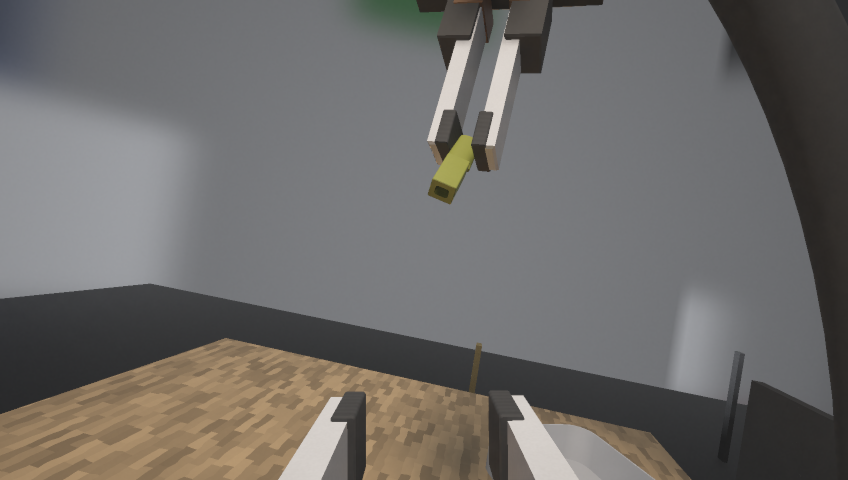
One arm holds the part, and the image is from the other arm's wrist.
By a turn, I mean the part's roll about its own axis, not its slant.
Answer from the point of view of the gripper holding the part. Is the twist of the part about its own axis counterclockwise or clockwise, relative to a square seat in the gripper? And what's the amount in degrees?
Counterclockwise, 20 degrees
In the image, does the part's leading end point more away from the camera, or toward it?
Toward
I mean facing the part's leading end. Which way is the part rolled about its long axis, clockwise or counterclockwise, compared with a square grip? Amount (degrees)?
Clockwise, 20 degrees
